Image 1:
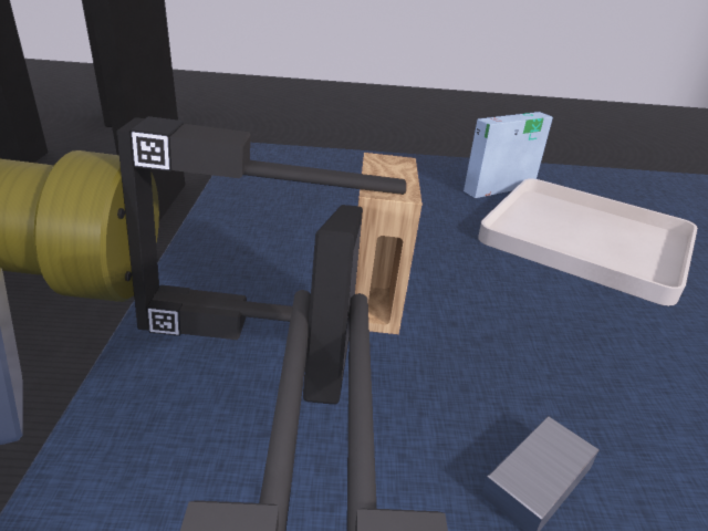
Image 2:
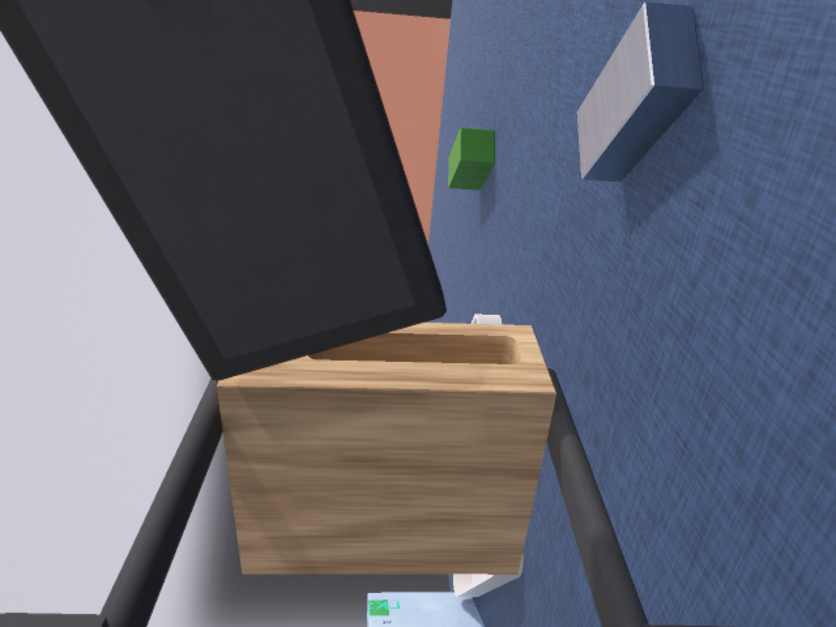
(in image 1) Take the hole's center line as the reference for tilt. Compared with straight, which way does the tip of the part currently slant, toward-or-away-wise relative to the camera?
Away from the camera
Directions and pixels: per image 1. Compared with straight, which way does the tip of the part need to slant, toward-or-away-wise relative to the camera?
Toward the camera
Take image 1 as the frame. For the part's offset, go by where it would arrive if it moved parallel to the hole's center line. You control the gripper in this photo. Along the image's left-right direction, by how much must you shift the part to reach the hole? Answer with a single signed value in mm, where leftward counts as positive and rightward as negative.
-18 mm
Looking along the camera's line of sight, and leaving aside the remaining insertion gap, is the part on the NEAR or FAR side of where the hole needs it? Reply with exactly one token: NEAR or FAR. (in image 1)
NEAR
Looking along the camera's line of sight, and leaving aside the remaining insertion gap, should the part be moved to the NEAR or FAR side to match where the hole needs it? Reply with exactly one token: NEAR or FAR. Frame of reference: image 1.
FAR
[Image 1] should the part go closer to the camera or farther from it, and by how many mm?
farther from the camera, 20 mm
